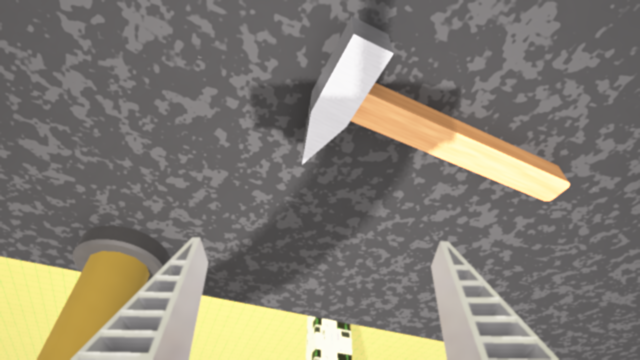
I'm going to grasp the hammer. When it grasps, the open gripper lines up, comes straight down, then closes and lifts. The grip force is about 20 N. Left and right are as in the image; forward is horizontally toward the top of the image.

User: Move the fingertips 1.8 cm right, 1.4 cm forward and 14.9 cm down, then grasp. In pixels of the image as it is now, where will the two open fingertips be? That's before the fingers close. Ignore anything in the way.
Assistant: (282, 42) and (421, 44)

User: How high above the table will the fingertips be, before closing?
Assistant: 0.8 cm

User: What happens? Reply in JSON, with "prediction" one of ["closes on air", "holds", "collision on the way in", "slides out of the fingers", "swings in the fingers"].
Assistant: {"prediction": "swings in the fingers"}

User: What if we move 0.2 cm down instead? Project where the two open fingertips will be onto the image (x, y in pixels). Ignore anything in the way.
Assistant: (205, 245) and (434, 248)

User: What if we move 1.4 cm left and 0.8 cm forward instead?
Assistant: (160, 236) and (400, 240)

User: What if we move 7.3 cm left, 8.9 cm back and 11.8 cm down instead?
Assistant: (167, 191) and (283, 192)

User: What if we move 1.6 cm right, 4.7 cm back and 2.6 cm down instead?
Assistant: (266, 264) and (438, 267)

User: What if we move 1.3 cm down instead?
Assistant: (211, 223) and (428, 227)

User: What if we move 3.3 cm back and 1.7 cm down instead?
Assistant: (227, 263) and (414, 266)

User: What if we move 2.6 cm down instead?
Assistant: (218, 200) and (423, 203)

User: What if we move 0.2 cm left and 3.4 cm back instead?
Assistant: (215, 297) and (414, 300)
